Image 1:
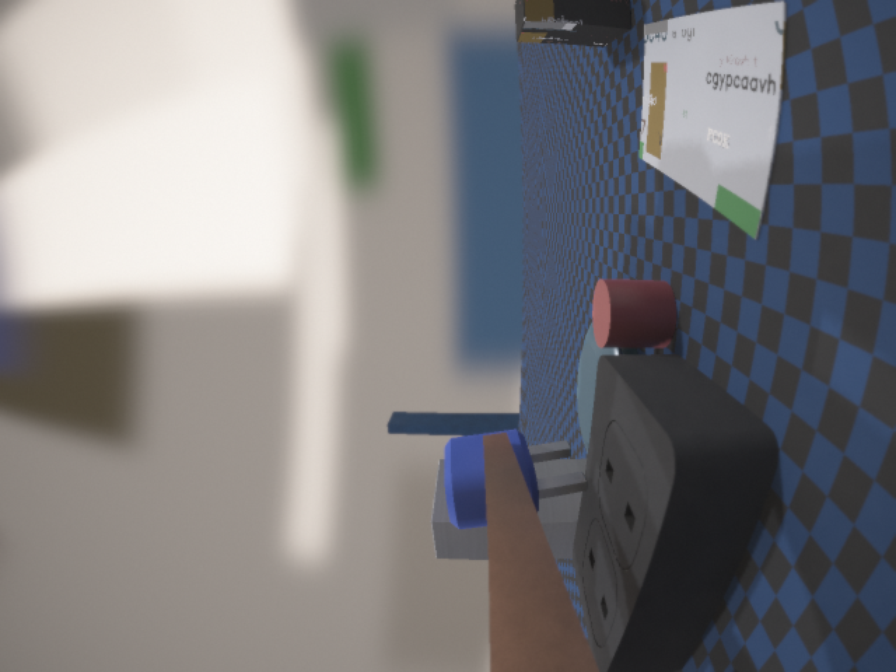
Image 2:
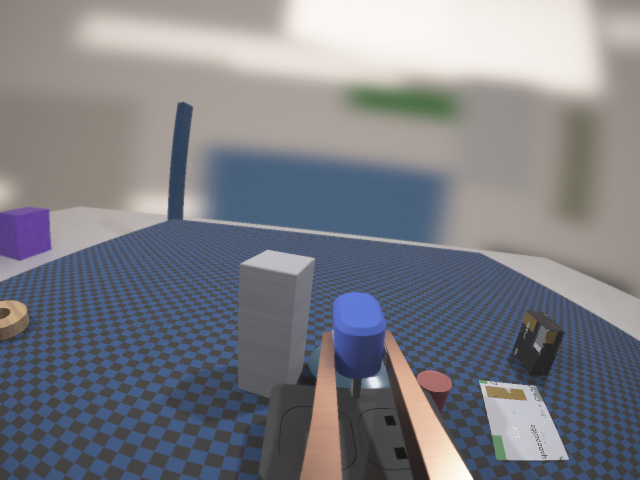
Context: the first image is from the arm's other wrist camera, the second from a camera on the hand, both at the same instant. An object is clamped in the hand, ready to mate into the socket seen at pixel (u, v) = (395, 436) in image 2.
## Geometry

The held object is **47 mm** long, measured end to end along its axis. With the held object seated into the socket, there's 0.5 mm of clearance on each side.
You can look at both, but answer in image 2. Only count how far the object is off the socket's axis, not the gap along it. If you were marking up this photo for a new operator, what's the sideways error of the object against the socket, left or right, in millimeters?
Left, 28 mm
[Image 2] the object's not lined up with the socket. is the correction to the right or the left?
to the right
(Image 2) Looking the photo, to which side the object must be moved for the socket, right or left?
Right
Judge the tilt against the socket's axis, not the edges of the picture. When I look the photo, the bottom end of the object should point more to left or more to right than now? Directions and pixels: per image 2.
left
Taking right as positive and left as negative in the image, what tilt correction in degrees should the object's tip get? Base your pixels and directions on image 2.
-5°
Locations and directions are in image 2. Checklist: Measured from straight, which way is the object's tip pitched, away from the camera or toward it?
The tip is pitched 7° away from the camera.
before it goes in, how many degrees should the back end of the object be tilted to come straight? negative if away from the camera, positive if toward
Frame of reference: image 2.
-7°
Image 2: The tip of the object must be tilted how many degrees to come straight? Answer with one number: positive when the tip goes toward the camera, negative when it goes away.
+7°
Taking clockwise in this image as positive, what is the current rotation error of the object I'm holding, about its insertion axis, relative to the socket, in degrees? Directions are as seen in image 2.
+2°
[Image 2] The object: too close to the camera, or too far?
Too far
